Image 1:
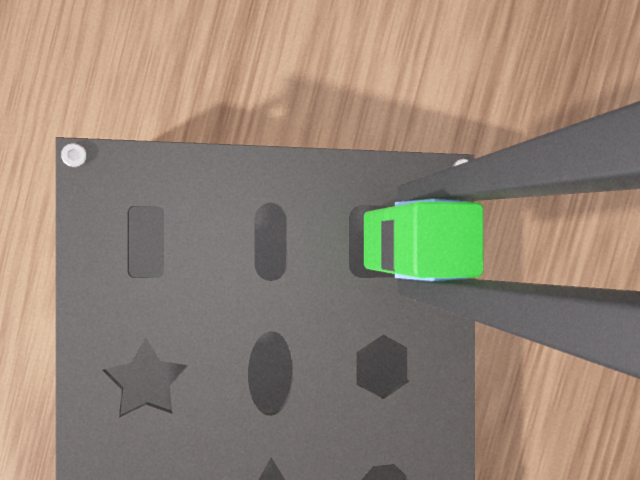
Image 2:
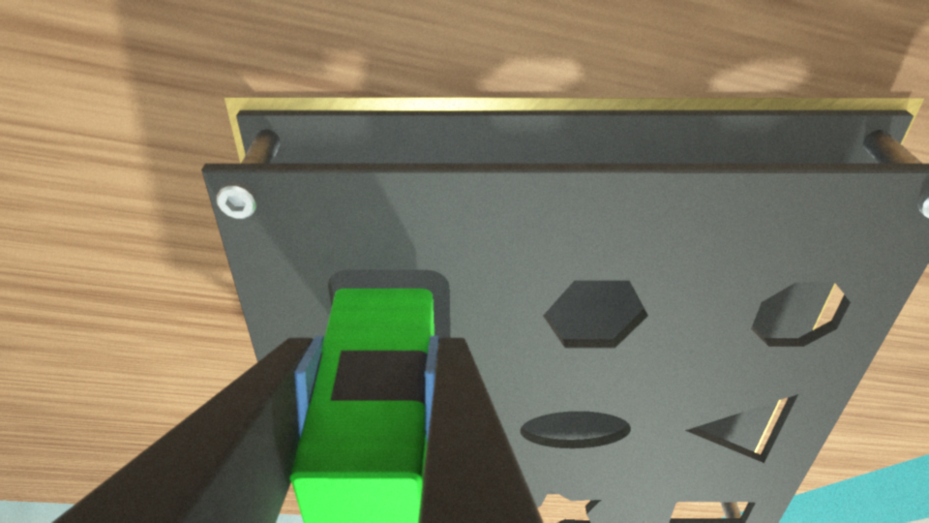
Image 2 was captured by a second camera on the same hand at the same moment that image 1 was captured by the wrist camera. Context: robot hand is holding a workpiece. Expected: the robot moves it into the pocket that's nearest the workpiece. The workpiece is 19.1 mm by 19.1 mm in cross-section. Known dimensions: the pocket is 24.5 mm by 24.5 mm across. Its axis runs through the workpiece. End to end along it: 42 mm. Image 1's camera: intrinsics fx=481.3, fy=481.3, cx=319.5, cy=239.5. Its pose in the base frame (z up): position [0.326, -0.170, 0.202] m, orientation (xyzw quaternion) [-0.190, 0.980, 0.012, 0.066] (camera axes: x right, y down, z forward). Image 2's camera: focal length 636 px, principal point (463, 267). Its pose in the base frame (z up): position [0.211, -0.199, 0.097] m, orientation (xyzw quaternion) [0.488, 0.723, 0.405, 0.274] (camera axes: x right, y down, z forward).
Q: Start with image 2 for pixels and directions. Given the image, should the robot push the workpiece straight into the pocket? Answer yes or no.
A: Yes. It's lined up and straight, so push it straight in.
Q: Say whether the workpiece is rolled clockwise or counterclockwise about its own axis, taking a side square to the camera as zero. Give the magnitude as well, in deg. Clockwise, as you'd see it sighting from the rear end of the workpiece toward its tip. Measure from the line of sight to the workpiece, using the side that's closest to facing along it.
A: counterclockwise, 10°
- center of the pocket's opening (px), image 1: (383, 241)
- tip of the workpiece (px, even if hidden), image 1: (390, 240)
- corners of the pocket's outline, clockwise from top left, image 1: (348, 205), (417, 206), (417, 277), (348, 278)
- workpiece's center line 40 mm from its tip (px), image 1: (447, 239)
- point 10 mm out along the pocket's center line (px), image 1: (394, 241)
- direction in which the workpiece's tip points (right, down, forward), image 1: [-0.21, 0.00, 0.98]
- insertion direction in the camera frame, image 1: [-0.21, 0.00, 0.98]
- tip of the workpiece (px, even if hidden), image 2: (387, 322)
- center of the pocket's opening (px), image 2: (391, 315)
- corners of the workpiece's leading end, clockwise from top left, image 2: (338, 289), (429, 289), (432, 352), (348, 352)
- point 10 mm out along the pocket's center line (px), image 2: (387, 350)
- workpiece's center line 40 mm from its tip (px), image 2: (362, 501)
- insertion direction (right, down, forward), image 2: [0.00, -0.62, 0.78]
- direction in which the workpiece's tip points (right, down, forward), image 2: [0.00, -0.62, 0.78]
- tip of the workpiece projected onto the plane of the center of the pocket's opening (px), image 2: (388, 311)
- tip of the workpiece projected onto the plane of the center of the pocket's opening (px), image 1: (387, 240)
